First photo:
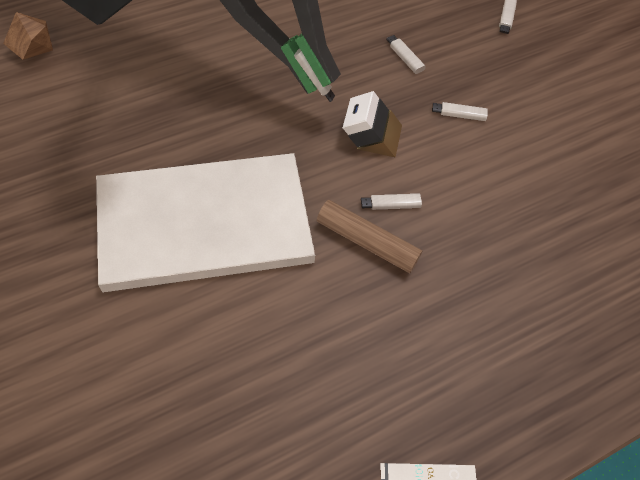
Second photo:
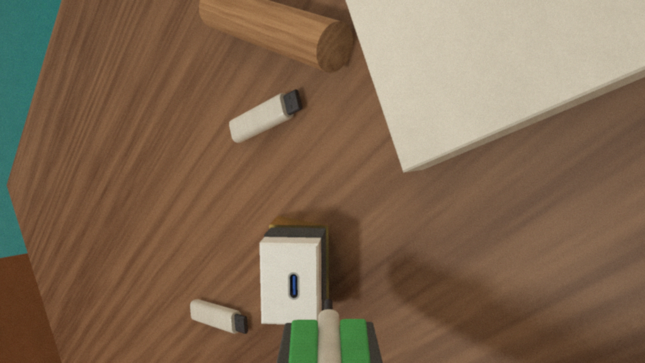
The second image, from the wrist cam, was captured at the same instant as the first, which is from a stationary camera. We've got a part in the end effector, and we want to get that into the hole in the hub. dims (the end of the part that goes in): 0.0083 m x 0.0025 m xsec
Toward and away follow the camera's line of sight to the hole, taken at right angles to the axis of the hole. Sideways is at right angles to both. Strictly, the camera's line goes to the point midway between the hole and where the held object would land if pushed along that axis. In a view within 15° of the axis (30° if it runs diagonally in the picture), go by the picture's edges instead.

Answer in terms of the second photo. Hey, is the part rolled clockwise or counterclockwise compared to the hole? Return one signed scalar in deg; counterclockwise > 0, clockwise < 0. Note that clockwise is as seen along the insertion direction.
0
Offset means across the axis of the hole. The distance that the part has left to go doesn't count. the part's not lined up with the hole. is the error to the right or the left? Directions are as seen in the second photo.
to the right
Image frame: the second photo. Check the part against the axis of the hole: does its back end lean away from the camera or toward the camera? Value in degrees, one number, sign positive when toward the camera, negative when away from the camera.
-10
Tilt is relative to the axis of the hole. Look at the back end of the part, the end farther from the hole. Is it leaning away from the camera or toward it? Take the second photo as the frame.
Away
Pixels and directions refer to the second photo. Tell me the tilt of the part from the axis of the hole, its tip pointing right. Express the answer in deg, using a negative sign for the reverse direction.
-9
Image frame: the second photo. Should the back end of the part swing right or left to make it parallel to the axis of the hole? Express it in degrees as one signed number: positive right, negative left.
-9
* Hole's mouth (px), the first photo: (355, 108)
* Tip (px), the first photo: (332, 98)
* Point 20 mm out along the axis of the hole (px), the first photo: (340, 90)
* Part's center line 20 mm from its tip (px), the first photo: (316, 76)
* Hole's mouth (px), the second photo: (293, 286)
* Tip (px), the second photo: (328, 309)
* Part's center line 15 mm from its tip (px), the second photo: (329, 340)
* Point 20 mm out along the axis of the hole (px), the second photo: (283, 308)
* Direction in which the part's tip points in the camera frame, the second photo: [0.00, -0.34, 0.94]
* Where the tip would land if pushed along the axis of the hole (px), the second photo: (331, 295)
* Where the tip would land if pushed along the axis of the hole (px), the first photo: (341, 110)
